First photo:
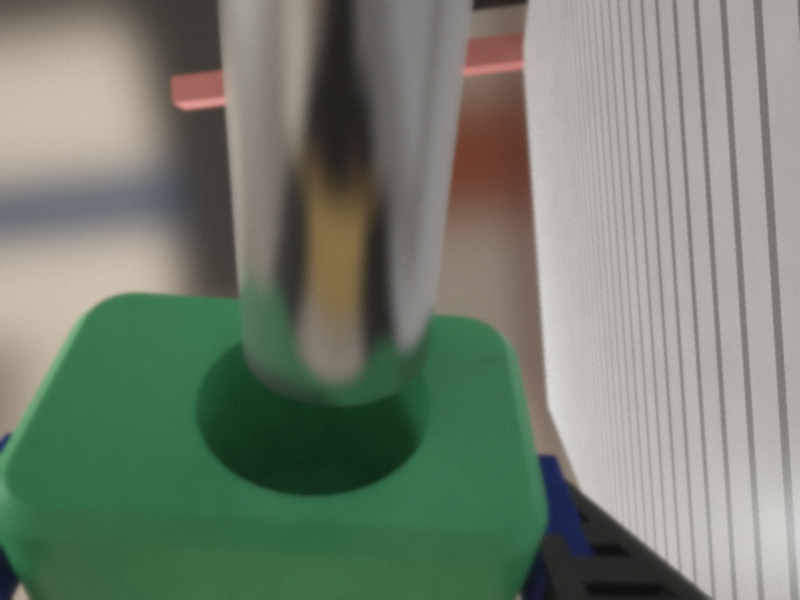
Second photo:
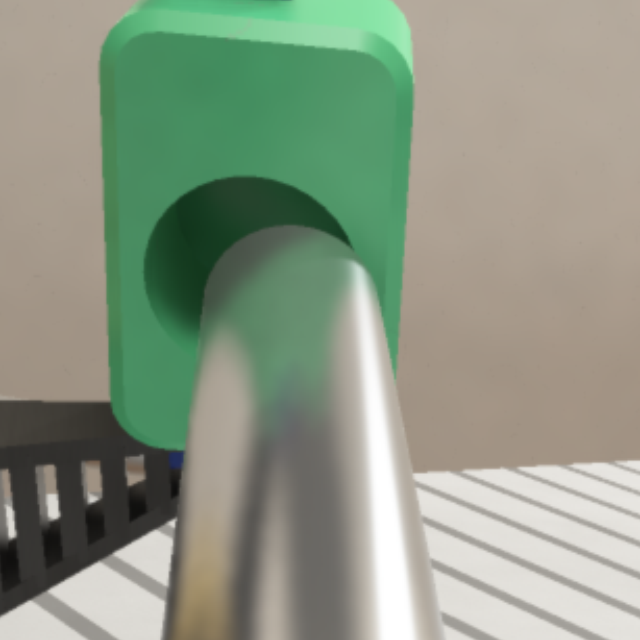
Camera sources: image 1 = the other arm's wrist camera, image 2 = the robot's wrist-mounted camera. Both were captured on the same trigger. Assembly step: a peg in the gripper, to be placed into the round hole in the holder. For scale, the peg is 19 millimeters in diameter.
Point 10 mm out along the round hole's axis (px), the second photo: [244, 312]
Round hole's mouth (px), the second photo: [252, 279]
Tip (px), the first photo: [337, 356]
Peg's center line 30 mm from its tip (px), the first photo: [344, 68]
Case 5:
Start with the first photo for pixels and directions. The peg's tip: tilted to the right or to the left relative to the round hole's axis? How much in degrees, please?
Right, 1.5°
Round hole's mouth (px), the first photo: [316, 398]
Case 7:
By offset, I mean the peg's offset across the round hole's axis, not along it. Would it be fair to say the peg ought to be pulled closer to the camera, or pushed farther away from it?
pulled
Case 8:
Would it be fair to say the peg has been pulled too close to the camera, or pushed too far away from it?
pushed
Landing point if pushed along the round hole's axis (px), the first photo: [336, 368]
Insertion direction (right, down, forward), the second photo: [-0.11, -0.46, 0.88]
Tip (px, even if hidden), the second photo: [292, 303]
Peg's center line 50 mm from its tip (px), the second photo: [299, 507]
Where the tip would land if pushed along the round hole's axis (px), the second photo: [292, 297]
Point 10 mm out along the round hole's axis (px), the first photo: [318, 324]
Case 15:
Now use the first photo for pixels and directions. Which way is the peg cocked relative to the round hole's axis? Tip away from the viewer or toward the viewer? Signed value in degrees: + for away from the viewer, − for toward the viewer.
-4.3
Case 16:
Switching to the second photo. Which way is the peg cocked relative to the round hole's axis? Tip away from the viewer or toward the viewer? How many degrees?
Away, 2.4°
